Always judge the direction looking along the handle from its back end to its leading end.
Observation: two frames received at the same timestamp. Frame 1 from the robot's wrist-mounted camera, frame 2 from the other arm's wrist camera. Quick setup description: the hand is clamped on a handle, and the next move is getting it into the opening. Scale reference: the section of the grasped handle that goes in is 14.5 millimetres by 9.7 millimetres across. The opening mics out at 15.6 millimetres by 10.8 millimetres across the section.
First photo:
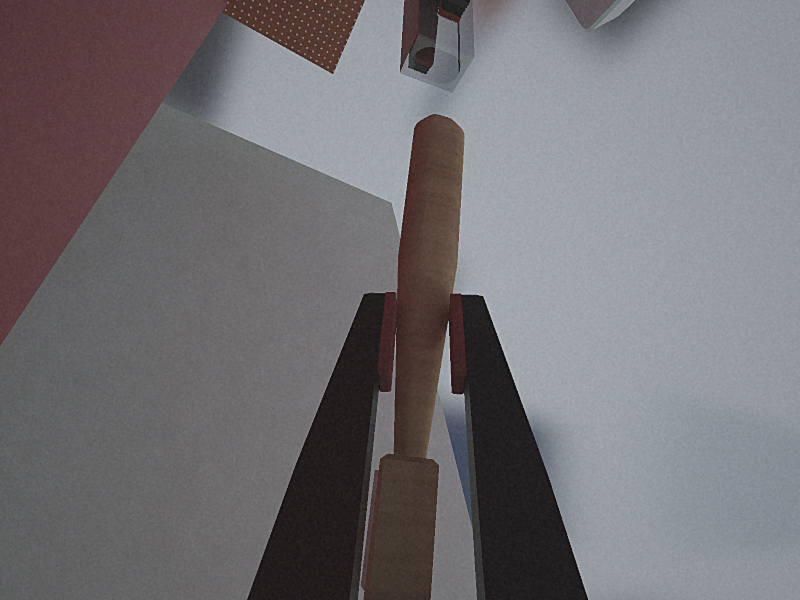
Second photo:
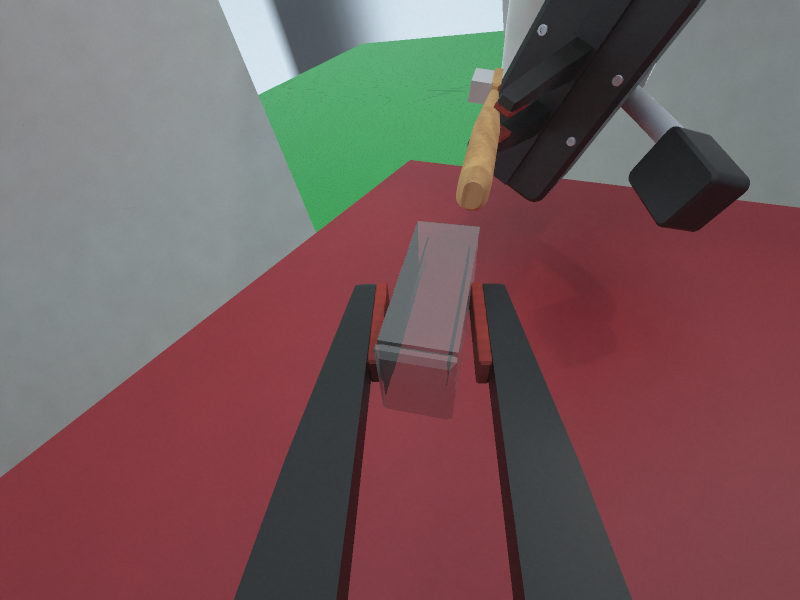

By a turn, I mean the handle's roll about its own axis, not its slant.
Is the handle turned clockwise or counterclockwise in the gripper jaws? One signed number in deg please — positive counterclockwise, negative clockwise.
-17

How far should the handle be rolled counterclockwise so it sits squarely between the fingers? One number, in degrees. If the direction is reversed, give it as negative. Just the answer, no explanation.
17
